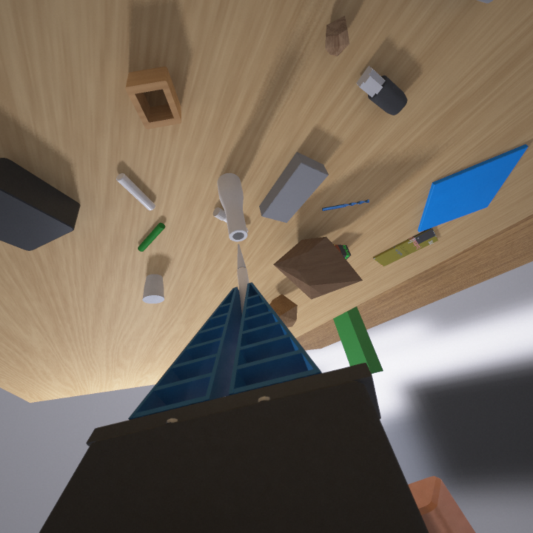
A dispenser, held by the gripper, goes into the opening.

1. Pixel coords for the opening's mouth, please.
(238, 236)
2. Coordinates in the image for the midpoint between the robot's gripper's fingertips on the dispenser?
(246, 292)
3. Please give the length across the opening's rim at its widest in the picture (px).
12 px
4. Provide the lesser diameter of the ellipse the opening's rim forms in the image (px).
7 px
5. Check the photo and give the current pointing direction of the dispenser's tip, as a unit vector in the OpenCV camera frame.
[-0.17, -0.80, 0.57]
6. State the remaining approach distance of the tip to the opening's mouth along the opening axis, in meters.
0.0097 m
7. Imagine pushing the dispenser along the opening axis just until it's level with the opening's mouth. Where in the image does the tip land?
(236, 235)
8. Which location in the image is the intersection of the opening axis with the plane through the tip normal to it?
(240, 245)
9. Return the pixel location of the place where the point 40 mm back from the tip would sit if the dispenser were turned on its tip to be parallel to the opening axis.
(246, 289)
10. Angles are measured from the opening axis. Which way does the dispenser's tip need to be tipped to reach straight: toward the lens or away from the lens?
Toward the lens, by 5°.
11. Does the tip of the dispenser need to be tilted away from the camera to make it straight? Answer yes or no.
no
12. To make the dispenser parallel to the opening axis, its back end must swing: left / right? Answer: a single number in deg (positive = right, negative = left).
2
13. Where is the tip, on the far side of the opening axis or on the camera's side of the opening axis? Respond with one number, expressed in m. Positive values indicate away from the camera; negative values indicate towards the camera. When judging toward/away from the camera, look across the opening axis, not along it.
-0.0018
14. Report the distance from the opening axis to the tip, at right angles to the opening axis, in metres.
0.0022 m
